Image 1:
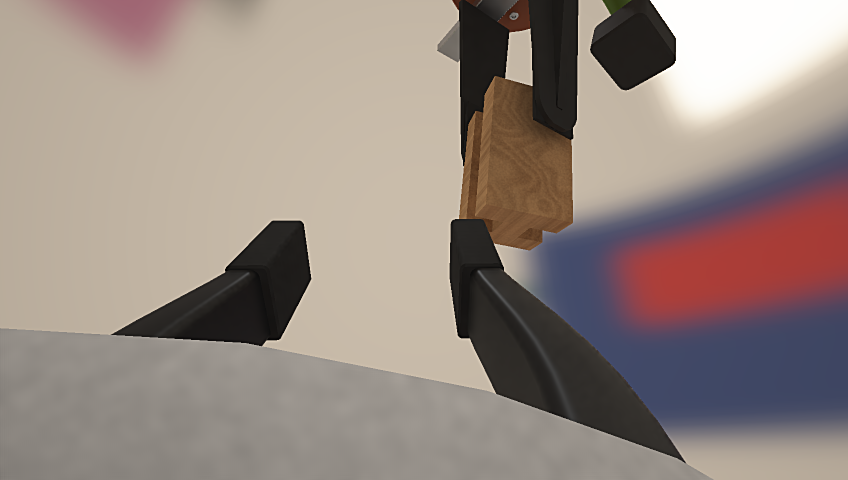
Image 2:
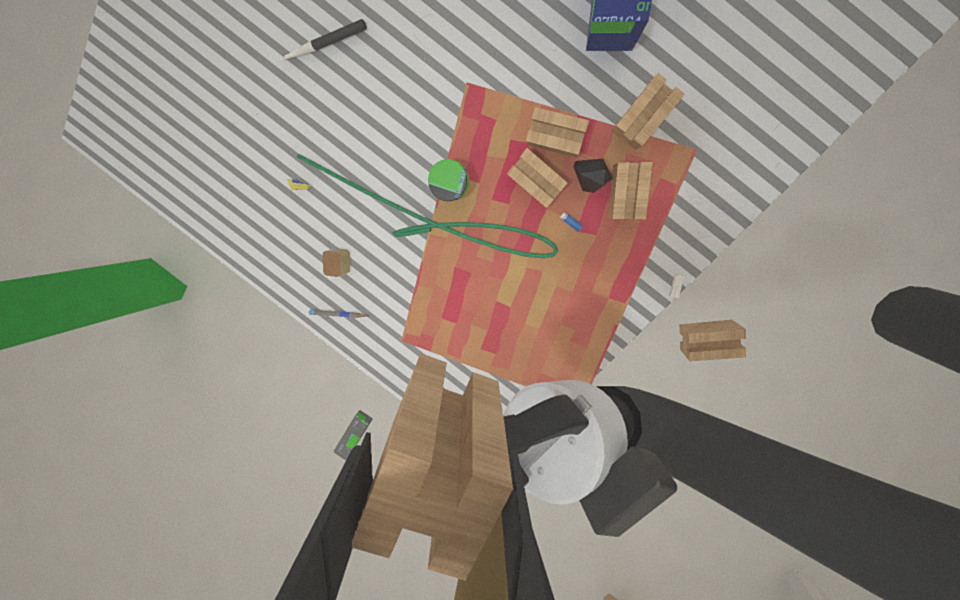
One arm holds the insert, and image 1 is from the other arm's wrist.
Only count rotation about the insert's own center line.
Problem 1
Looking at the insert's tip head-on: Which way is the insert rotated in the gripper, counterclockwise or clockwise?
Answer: Counterclockwise
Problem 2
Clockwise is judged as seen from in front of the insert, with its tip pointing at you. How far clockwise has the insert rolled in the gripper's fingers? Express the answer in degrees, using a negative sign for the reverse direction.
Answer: -19.1
